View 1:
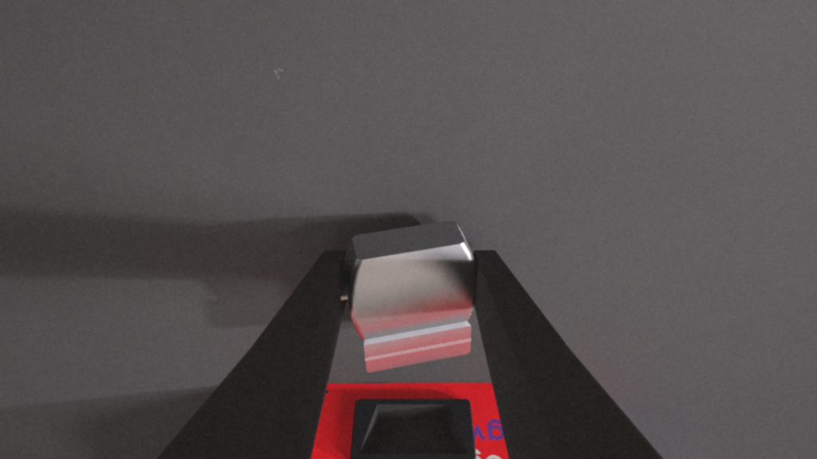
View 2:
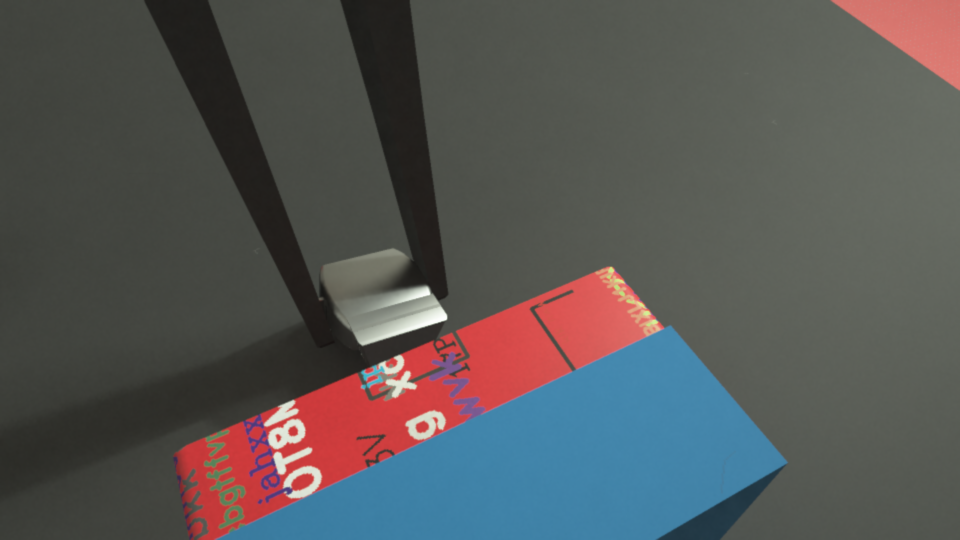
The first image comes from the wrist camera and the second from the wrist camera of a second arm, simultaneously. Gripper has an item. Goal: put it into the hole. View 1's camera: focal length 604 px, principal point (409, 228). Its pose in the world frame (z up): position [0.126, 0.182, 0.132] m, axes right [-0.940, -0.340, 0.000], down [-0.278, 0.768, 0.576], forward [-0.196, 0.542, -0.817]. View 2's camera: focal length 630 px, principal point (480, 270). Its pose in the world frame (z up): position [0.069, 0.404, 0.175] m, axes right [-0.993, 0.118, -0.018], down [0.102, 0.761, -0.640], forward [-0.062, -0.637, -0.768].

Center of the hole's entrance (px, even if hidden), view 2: (443, 419)
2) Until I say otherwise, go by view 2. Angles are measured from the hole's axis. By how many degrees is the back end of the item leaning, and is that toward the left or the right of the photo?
2°, toward the left.
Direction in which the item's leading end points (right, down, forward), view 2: [0.48, 0.67, -0.57]
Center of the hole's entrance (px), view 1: (412, 428)
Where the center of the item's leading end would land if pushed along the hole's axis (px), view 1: (413, 412)
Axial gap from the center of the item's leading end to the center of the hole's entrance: 30 mm
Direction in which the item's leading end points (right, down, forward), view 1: [0.04, 0.81, 0.58]
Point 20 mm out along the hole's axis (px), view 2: (414, 362)
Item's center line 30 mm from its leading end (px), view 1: (409, 259)
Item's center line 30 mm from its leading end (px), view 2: (366, 280)
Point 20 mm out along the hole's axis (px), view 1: (412, 383)
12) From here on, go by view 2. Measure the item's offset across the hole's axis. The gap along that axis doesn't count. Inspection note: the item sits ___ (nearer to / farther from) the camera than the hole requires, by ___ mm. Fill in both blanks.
Farther from, 6 mm
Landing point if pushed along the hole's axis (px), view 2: (444, 428)
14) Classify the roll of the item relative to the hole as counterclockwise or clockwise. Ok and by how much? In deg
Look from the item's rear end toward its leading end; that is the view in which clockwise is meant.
Counterclockwise, 12°
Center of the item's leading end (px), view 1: (413, 344)
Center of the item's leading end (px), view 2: (403, 347)
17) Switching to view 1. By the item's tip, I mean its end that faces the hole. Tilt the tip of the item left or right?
Left
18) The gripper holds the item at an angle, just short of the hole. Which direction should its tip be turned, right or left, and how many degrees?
Left, 2 degrees
